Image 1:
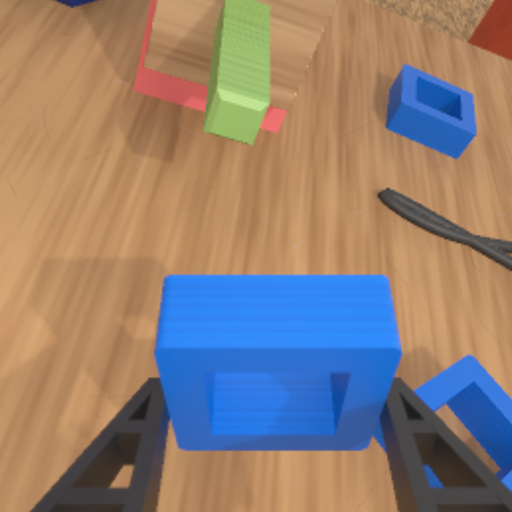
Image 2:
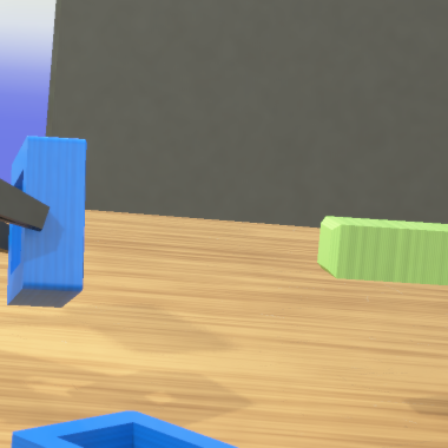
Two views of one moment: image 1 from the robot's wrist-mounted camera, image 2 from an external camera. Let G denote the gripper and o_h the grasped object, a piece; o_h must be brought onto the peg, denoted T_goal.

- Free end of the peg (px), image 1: (235, 122)
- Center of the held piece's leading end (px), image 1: (273, 337)
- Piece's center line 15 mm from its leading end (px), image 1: (275, 402)
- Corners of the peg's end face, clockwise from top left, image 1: (221, 99), (260, 111), (247, 143), (210, 132)
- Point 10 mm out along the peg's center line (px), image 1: (233, 143)
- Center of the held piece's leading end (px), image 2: (73, 226)
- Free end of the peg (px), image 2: (324, 246)
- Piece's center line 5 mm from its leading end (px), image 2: (56, 225)
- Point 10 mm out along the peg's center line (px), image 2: (290, 244)
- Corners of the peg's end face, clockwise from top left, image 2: (320, 223), (331, 229), (328, 269), (317, 262)
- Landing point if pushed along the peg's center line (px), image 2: (335, 243)
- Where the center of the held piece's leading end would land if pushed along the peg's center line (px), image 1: (272, 124)
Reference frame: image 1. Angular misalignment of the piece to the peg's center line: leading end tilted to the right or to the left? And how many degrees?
Left, 1°
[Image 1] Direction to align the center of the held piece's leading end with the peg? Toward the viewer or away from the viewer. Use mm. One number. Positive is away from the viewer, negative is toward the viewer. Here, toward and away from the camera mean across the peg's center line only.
-0.4
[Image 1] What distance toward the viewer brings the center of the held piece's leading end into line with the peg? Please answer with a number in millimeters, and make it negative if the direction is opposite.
0.4
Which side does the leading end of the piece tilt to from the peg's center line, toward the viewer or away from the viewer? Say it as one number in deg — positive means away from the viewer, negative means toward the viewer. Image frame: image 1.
-1
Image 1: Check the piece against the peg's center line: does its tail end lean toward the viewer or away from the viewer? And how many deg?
Away, 1°
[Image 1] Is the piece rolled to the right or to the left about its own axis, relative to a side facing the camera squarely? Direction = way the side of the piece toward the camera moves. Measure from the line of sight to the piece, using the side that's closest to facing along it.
Right
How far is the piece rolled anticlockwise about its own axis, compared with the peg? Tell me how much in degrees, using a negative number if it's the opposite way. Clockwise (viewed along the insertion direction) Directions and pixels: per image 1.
19
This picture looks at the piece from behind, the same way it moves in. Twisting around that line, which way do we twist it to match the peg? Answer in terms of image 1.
Clockwise.
